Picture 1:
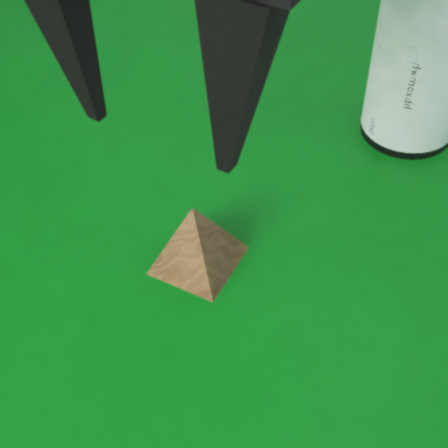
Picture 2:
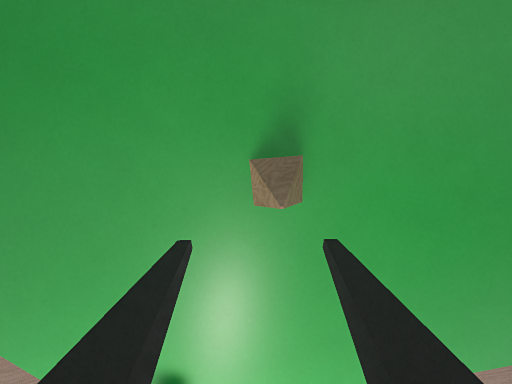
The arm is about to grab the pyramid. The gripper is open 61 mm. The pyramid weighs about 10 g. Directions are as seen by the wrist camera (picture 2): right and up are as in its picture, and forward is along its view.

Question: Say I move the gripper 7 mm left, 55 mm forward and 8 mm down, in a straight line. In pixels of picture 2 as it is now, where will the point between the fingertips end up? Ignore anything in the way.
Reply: (246, 238)

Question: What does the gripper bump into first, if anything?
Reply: Nothing

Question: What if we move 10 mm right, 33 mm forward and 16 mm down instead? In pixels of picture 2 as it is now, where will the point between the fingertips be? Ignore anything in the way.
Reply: (274, 258)

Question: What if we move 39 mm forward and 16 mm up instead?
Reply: (257, 205)

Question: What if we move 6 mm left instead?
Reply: (244, 243)
